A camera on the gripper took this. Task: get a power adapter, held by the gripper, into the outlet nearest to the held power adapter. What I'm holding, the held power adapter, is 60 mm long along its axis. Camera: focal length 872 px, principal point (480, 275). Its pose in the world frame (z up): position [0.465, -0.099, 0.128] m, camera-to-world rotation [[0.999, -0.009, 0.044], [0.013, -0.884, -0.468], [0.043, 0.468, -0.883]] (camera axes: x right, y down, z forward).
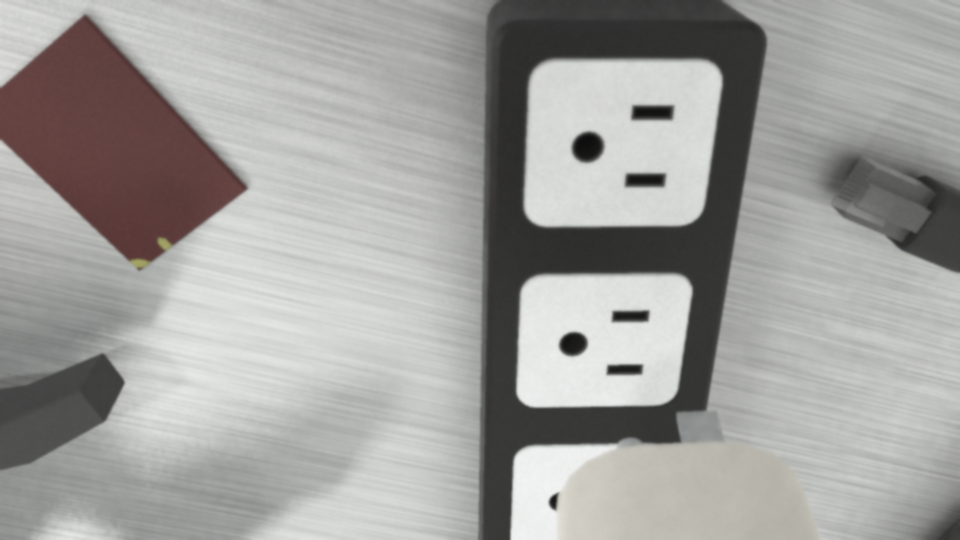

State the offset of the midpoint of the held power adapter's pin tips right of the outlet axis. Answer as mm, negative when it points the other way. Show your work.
Tip at (665, 445), outlet at (602, 343)
Gap along the axis ≈ 32.9 mm
Pushed straight in, it lands at (627, 341)
Its miss has a component of 24.9 px right
Scale that way ≈ 5.01 px/mm
Offset = 24.9 / 5.01 = 5.0 mm
Answer: 5.0
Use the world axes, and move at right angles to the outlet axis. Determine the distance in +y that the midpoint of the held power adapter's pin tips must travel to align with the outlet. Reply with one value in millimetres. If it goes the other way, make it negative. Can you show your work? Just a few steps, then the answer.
Move right ≈ -5.0 mm, along [0.94, 0.35, 0.00]
Move away from the camera ≈ -1.2 mm, along [0.35, -0.94, 0.00]
y: -5.0 × 0.35 + -1.2 × -0.94 = -0.6 mm
Answer: -0.6
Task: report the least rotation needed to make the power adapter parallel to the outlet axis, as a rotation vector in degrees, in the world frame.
[0, 7, 0]
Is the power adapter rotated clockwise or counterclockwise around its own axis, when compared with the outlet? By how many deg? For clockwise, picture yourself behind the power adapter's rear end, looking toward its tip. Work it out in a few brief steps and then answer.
Across its tip, its midline runs from (616, 448) to (715, 443)
Matched to the outlet, that would run from (616, 442) to (714, 448)
So it's rolled about 7° counterclockwise
Answer: Counterclockwise, 7 degrees
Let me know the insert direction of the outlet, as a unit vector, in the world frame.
[0.00, 0.00, -1.00]
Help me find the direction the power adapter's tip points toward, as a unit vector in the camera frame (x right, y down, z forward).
[0.08, -0.47, 0.88]
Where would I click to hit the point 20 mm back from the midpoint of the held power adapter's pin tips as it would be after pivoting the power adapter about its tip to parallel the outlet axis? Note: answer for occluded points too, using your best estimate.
(696, 532)
